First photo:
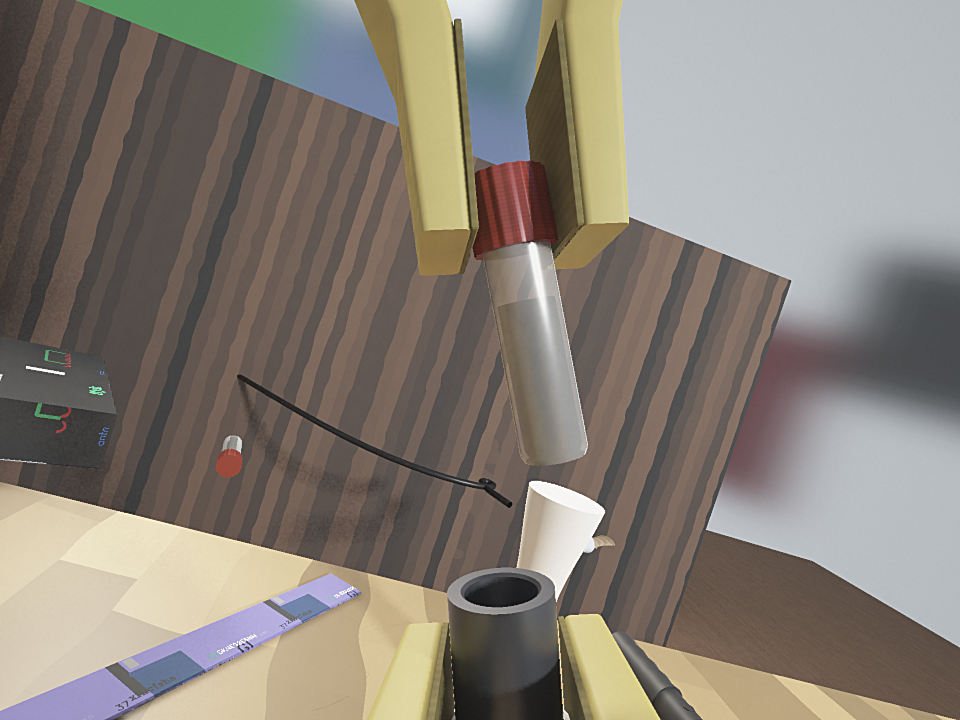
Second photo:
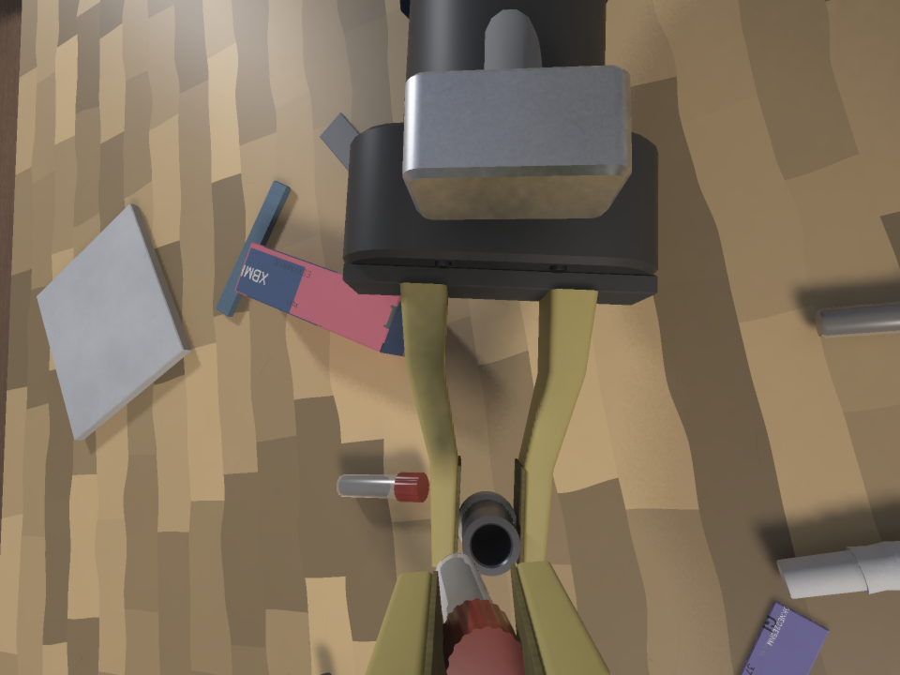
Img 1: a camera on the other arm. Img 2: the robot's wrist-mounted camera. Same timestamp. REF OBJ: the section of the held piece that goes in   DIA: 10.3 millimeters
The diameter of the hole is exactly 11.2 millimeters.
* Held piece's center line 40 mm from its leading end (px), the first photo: (506, 197)
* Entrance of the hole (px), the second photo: (491, 545)
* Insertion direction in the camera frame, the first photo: [0.07, 1.00, 0.00]
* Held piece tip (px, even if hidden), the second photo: (456, 573)
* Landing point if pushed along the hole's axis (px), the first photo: (563, 581)
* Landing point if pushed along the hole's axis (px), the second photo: (456, 549)
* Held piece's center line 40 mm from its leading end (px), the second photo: (484, 659)
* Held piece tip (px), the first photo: (555, 457)
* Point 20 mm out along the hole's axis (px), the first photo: (492, 455)
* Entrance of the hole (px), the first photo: (500, 588)

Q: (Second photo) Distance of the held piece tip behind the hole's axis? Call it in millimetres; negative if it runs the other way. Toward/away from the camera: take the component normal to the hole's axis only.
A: 0
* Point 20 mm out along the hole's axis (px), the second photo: (496, 571)

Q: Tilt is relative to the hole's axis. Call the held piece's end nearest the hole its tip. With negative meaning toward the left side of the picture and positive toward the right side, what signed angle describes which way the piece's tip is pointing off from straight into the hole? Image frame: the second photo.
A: -7°

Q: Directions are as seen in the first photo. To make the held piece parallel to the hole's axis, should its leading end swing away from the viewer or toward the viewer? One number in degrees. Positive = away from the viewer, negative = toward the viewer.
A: -1
